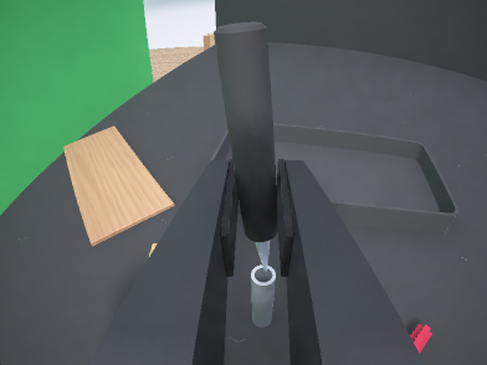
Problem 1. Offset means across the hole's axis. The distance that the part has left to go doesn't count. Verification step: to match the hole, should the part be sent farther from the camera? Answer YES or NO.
NO

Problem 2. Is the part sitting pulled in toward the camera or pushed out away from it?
Pushed out away from the camera, 2.2 mm.

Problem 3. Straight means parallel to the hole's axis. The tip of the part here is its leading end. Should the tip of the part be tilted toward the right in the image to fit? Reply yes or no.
no

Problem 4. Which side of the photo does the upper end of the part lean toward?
The left.

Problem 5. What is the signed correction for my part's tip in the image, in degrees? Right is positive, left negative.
-5°

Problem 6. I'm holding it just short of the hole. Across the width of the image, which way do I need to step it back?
To the left.

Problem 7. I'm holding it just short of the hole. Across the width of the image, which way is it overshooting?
To the right.

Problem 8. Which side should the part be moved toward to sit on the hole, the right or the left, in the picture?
left
